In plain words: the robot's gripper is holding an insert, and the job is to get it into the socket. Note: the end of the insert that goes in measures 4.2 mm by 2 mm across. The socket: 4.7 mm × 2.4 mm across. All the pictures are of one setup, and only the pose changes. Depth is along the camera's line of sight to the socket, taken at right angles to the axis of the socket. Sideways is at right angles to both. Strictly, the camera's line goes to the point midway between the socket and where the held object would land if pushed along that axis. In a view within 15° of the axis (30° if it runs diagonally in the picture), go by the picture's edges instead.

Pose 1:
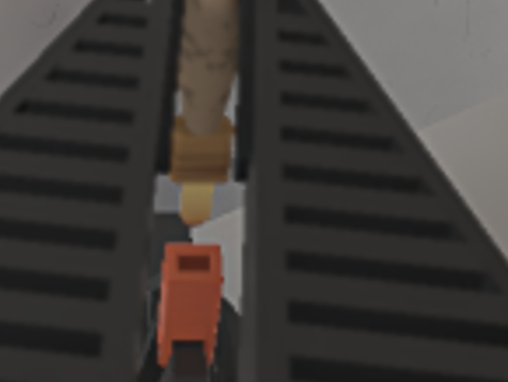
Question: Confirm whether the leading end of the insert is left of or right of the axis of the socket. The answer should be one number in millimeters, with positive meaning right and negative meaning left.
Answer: -0.6
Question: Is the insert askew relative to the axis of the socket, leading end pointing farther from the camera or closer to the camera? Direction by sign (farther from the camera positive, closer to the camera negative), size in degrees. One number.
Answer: -7
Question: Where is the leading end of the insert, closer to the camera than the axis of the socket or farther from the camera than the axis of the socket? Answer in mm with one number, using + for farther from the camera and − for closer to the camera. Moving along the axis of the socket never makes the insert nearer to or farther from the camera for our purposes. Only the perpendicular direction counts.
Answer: 2.8

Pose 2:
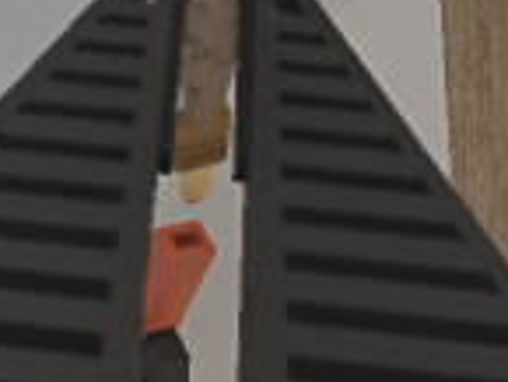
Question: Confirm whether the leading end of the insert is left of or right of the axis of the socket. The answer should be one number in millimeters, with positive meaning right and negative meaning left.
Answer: -1.5
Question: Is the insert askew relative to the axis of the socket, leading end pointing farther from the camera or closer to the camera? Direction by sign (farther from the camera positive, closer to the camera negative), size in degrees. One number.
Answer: 15
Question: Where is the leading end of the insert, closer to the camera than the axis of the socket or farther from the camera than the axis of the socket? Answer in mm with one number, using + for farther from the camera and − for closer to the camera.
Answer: 1.3

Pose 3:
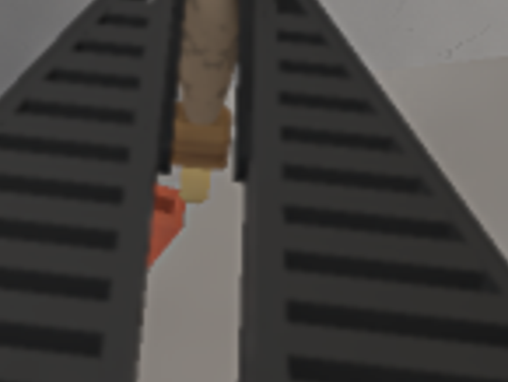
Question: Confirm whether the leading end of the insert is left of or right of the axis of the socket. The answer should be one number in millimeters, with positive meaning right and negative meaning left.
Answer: 2.5
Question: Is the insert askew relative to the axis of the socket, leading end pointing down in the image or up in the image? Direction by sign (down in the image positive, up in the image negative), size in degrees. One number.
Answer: 12
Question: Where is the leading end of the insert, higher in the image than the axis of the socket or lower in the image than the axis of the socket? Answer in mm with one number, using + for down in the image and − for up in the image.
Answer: 2.6

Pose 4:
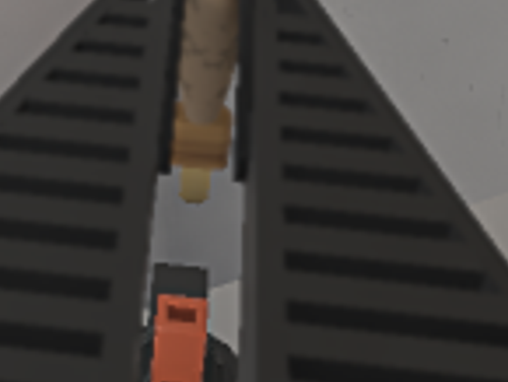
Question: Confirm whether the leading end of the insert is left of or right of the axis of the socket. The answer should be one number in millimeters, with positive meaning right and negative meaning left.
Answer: 0.0
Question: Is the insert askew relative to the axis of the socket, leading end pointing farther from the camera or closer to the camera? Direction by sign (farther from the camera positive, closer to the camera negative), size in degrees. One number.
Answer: 0
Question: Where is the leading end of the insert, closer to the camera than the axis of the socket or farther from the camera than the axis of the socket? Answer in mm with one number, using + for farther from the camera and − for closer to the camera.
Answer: 0.0

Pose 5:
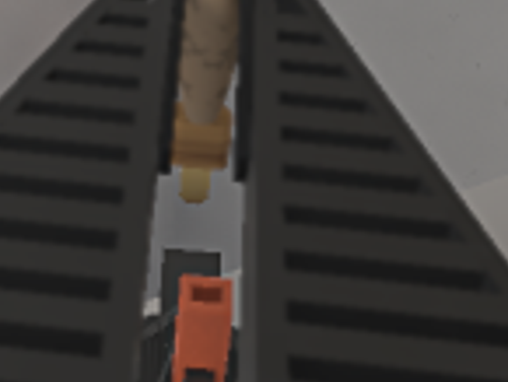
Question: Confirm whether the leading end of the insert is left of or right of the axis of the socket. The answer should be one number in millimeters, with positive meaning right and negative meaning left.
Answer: -3.6
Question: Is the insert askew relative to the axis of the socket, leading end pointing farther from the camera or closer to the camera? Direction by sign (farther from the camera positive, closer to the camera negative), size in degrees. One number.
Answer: 0
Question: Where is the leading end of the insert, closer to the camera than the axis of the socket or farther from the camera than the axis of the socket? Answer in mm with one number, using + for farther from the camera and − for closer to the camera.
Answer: 2.1

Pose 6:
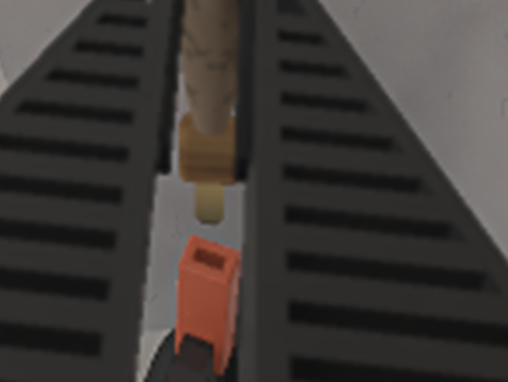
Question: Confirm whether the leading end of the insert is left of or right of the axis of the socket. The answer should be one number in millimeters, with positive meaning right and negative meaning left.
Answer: -0.5
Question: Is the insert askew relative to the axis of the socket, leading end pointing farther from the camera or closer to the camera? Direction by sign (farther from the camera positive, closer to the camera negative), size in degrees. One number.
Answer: -2
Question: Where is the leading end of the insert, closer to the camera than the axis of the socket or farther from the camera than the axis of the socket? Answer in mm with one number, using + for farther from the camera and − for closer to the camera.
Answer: -2.4

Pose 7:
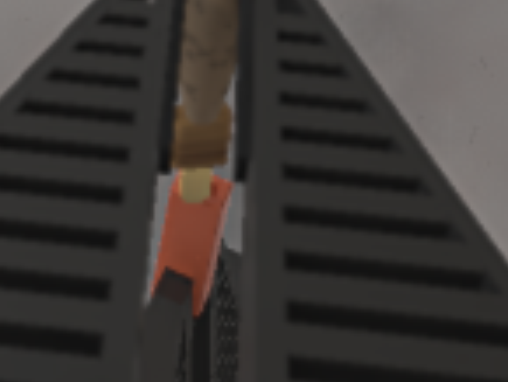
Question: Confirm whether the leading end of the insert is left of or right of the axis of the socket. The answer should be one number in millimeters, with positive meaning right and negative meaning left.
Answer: -0.8
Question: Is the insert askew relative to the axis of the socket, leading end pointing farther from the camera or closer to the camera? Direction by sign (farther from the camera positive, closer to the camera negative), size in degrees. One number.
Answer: 8
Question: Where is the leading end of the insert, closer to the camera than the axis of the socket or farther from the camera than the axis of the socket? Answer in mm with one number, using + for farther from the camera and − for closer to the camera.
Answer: -3.6

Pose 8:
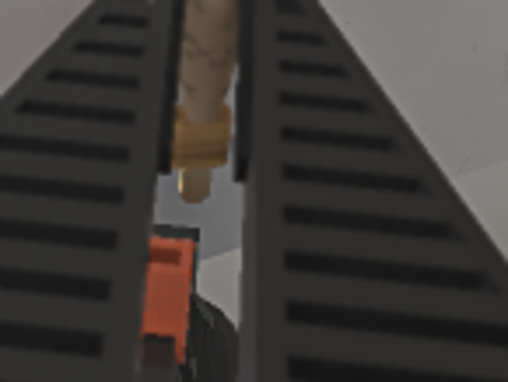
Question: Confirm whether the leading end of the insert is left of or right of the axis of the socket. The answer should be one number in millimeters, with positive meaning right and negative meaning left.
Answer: 3.4
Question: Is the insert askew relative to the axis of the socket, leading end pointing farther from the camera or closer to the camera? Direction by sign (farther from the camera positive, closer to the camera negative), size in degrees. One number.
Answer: 0
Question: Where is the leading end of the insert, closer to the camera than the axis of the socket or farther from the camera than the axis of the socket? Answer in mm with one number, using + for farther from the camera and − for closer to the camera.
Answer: 3.3
